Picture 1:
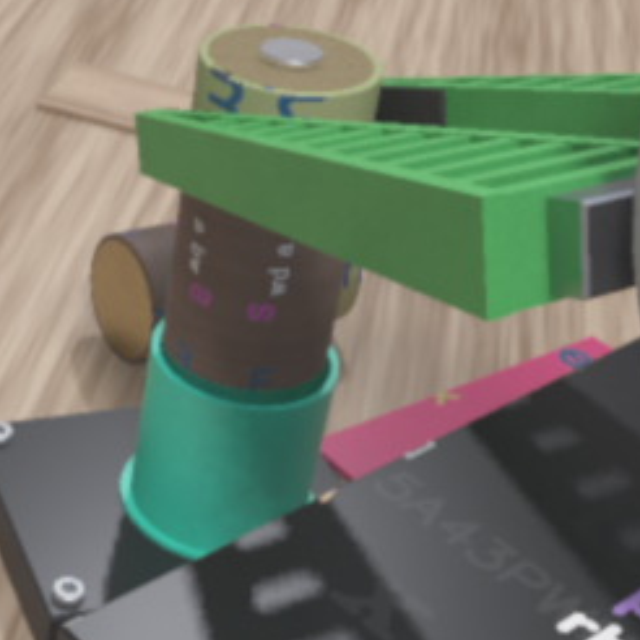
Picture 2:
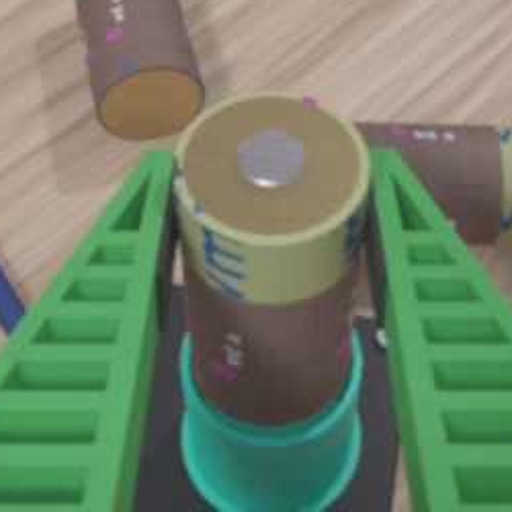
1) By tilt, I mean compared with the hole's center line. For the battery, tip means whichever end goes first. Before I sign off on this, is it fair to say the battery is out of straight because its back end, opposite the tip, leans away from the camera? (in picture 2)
Yes
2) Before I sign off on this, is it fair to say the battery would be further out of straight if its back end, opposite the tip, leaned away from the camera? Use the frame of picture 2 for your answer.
Yes
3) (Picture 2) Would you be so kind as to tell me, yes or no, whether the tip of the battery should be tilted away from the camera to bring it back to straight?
Yes
